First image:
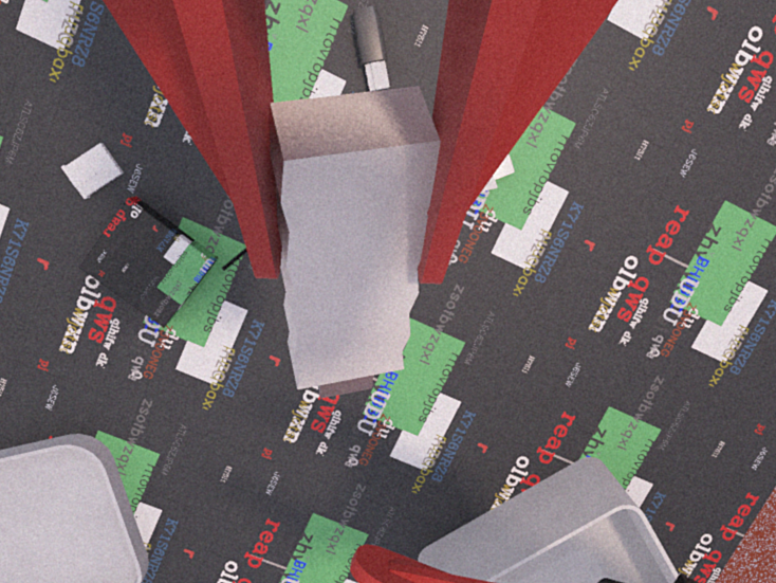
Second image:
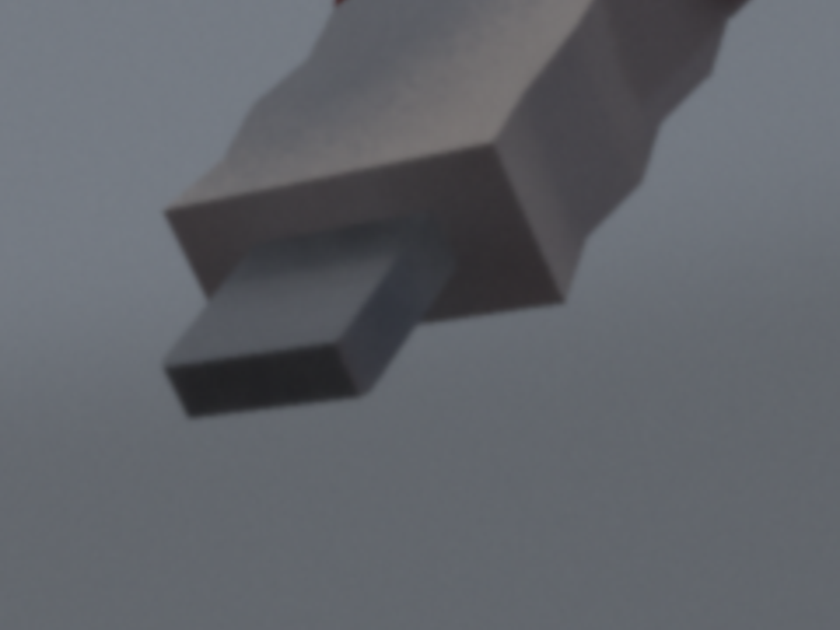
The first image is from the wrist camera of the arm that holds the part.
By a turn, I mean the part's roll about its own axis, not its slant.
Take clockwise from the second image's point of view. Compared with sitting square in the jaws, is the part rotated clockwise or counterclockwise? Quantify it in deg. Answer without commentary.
clockwise, 14°

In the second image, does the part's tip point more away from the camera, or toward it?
toward
